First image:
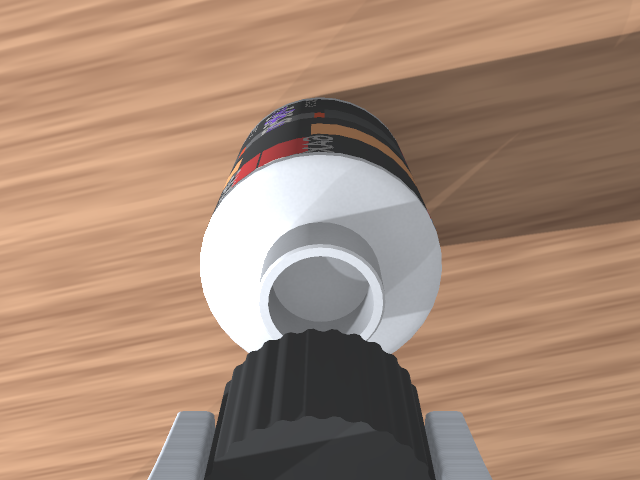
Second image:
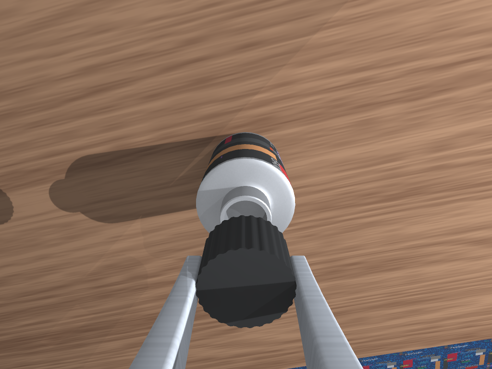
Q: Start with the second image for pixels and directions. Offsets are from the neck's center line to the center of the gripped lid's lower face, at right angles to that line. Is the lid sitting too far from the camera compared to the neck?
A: No
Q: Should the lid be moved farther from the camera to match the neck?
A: Yes
